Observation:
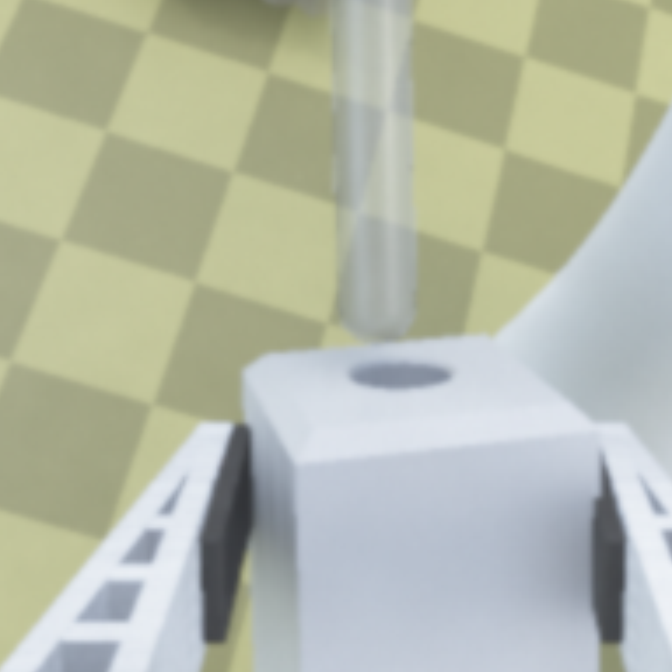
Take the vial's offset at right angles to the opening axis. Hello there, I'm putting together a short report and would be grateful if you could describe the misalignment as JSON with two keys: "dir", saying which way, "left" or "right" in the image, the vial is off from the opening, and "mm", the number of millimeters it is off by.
{"dir": "left", "mm": 2.6}
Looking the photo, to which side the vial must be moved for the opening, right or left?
Right
